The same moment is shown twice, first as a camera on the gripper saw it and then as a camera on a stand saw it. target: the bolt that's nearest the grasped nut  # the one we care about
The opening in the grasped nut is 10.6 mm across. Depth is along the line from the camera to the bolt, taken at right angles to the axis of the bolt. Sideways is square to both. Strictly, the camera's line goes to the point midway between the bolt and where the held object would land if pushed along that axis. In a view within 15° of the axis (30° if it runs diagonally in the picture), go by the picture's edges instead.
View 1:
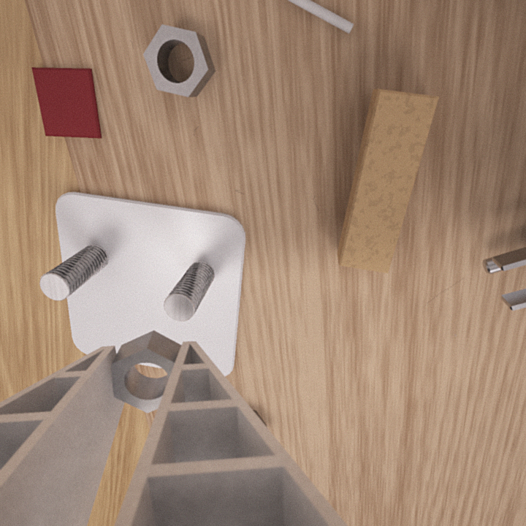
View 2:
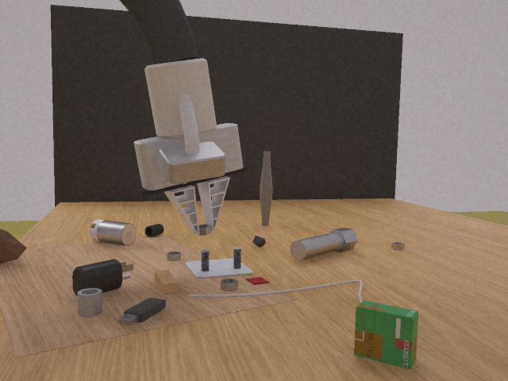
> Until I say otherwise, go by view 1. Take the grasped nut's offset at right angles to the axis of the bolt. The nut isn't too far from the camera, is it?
Yes, it is.
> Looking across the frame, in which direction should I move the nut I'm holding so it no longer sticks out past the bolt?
To the left.
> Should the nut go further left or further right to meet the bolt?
left
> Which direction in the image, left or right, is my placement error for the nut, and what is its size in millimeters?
Right, 2.1 mm
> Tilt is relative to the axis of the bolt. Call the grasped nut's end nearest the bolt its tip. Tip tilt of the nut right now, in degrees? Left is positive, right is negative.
+8°
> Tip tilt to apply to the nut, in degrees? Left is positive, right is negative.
-8°
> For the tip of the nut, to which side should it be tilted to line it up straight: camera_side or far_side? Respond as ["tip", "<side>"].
["tip", "camera_side"]
